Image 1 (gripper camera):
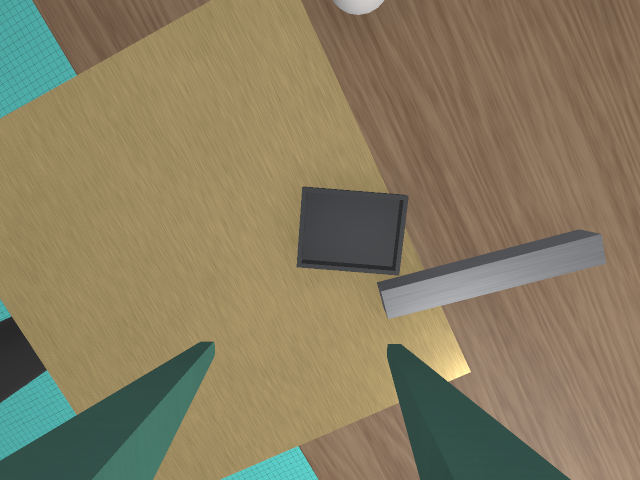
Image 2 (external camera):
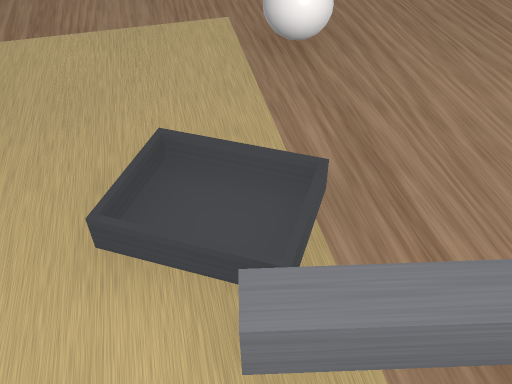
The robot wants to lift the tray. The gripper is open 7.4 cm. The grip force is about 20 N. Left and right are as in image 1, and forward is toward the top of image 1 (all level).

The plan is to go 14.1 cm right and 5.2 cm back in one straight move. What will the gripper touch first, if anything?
Nothing
